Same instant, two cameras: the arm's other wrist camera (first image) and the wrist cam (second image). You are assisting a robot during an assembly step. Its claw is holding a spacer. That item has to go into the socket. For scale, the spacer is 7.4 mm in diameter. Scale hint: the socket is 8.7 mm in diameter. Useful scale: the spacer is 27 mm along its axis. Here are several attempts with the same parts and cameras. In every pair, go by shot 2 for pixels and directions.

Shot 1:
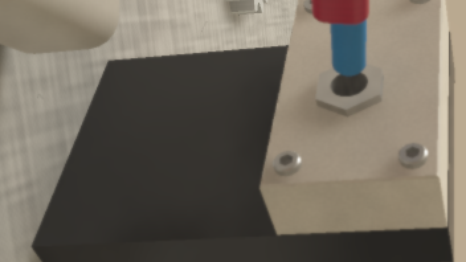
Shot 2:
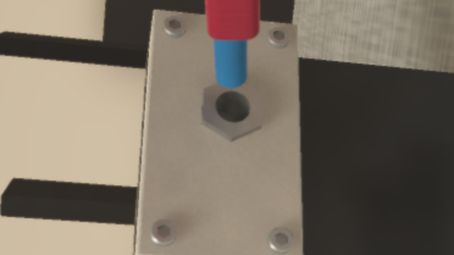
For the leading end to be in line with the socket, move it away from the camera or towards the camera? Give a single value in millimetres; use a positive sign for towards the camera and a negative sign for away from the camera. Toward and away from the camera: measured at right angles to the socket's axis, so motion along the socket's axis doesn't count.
+2.6
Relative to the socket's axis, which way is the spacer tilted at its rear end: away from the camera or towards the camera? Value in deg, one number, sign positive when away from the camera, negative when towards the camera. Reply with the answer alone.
+6
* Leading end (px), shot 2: (231,75)
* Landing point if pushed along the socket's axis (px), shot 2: (225,94)
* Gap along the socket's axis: 8.9 mm

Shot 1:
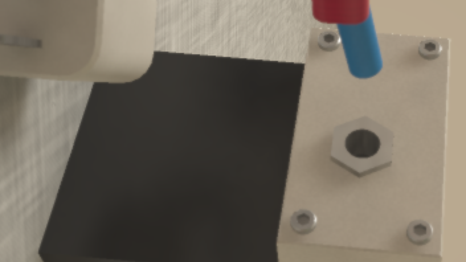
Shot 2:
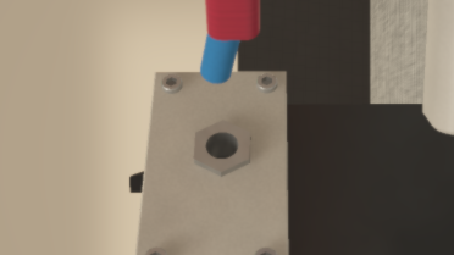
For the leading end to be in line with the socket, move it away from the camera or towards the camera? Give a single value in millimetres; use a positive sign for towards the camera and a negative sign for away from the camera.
+0.3
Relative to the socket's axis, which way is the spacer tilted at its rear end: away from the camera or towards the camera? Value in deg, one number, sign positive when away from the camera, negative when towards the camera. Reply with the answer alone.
-4
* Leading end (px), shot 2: (215,71)
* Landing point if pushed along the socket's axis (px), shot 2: (222,144)
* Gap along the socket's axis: 29.8 mm

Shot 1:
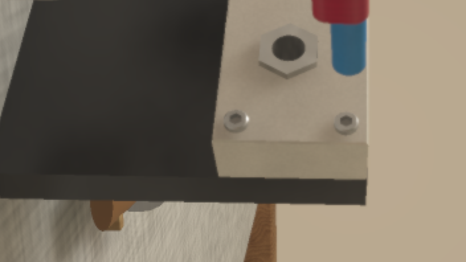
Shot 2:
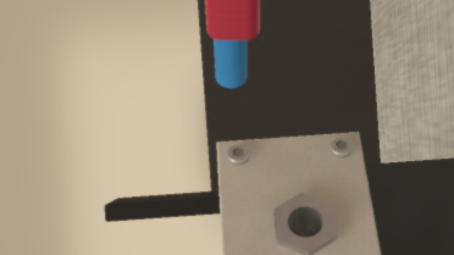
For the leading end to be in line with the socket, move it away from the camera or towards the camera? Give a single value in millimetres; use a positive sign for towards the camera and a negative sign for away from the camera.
+24.5
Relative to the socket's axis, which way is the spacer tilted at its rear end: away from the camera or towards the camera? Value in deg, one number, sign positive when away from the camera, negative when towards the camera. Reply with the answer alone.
-1
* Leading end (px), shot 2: (231,75)
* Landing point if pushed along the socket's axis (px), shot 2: (236,141)
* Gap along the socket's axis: 26.0 mm

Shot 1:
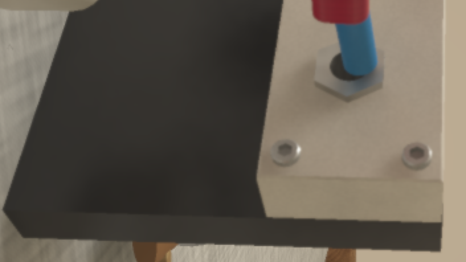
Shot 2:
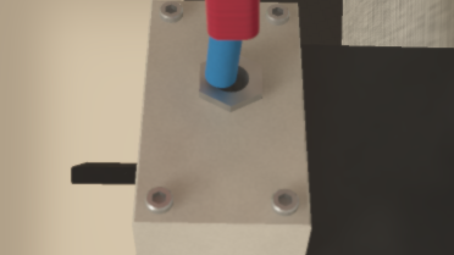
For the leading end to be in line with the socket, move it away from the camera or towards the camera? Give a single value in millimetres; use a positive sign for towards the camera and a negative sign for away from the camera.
-0.2
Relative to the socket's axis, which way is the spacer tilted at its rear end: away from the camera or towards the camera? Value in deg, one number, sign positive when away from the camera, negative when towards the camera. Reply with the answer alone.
0
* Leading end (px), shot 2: (220,75)
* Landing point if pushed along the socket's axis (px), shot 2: (220,78)
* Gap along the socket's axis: 1.0 mm

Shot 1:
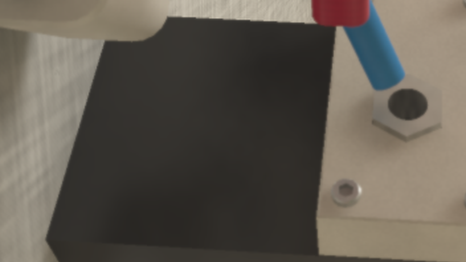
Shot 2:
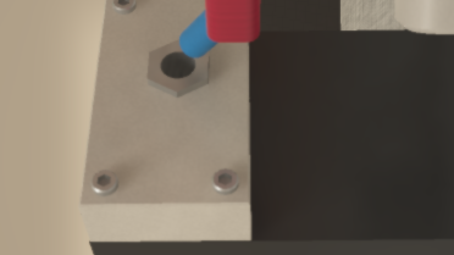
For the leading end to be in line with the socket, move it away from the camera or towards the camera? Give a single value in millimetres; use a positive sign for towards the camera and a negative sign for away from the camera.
-0.6
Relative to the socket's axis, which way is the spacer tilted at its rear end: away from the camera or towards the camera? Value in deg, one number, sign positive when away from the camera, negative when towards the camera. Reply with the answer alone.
-24
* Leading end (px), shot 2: (193,42)
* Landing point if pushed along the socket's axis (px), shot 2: (196,64)
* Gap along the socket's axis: 7.8 mm
